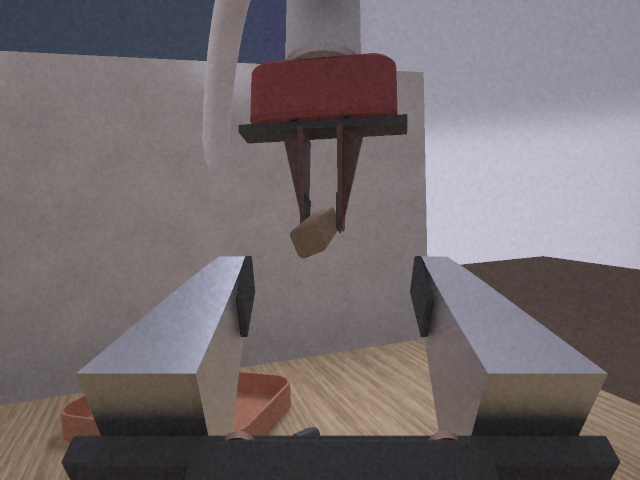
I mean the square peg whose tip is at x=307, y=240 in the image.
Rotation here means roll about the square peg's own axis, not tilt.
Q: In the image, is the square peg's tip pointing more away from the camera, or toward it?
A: toward
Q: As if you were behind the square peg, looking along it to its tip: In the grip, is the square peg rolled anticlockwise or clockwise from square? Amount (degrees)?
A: clockwise, 20 degrees
